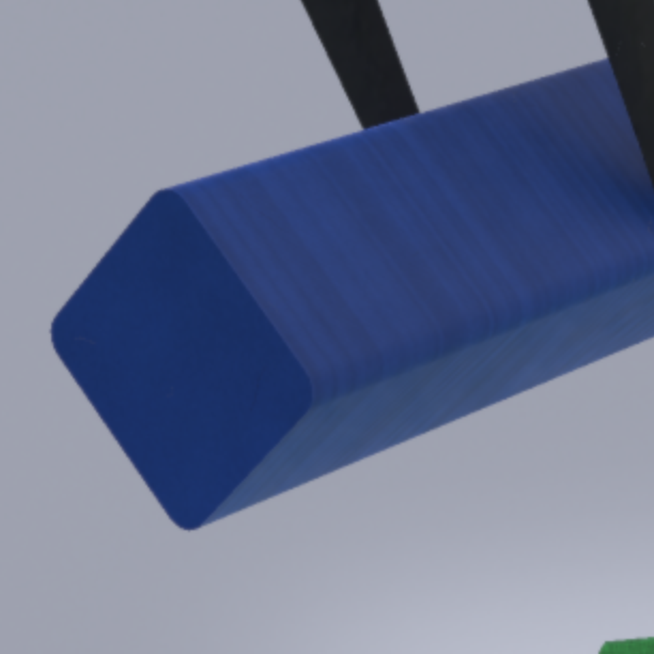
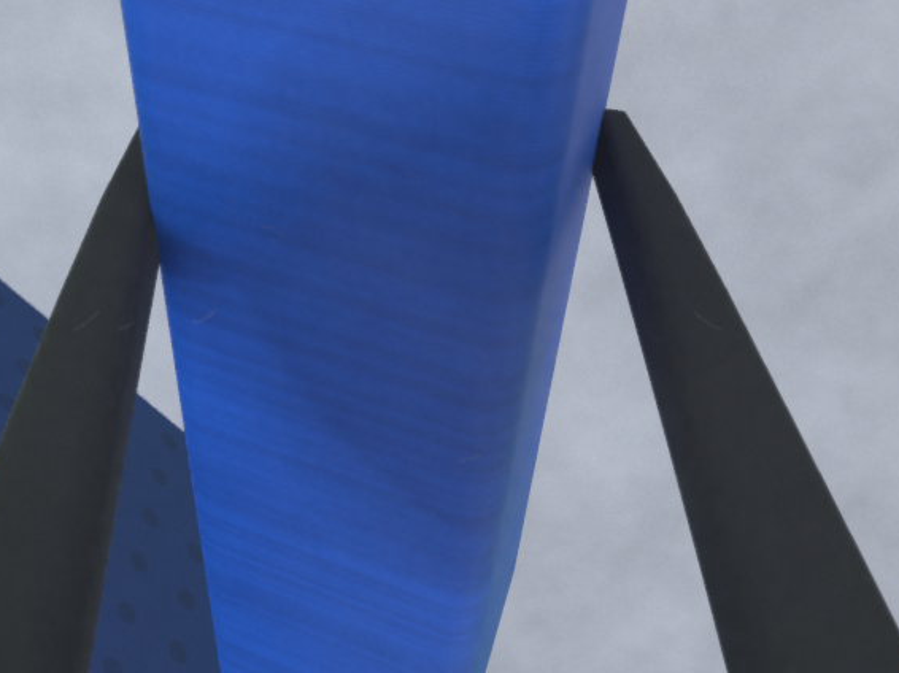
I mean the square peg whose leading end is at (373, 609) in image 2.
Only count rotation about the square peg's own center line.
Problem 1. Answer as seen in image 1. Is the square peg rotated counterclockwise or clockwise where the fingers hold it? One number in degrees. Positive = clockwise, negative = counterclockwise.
-22
